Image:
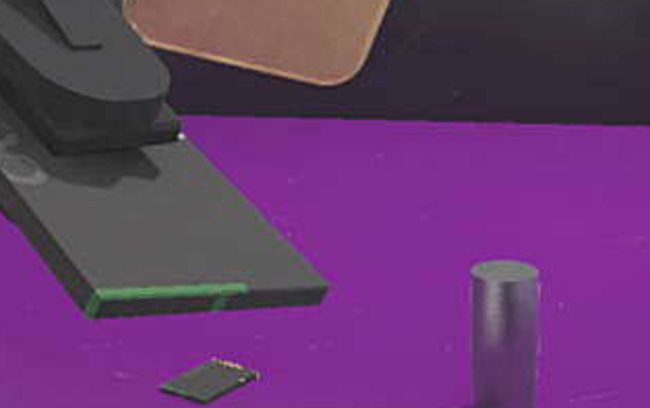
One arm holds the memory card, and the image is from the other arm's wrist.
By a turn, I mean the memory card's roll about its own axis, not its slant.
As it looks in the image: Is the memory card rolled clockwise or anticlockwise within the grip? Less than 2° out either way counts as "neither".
clockwise

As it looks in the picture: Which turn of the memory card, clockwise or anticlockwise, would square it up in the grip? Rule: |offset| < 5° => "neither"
anticlockwise
